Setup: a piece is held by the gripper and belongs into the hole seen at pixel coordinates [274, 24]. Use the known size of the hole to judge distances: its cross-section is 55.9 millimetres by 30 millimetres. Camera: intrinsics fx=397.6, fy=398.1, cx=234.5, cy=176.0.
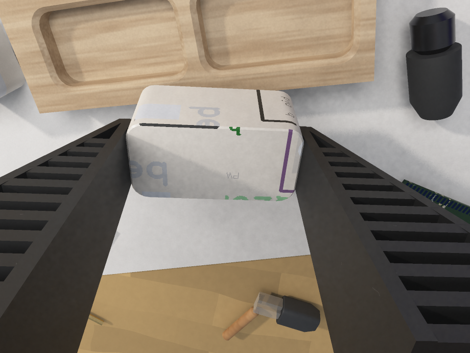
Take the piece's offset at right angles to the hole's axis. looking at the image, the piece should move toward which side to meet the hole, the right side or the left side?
the right side

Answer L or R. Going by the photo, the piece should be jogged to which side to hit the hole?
R

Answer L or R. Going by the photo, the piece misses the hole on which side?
L

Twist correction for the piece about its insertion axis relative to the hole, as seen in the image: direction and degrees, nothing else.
counterclockwise 12°

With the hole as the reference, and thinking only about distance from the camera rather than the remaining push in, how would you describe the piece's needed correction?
Closer to the camera

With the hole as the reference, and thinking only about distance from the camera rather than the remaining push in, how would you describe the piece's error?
Further from the camera than the target

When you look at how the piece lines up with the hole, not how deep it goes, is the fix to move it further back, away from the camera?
No

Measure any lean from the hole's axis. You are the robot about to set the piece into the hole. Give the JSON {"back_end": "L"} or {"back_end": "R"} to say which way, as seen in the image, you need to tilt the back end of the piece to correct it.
{"back_end": "L"}

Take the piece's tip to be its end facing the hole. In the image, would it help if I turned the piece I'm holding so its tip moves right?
Yes

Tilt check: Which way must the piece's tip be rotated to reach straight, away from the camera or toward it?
The tip must be rotated 3° away from the camera.

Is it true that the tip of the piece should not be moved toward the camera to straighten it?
Yes
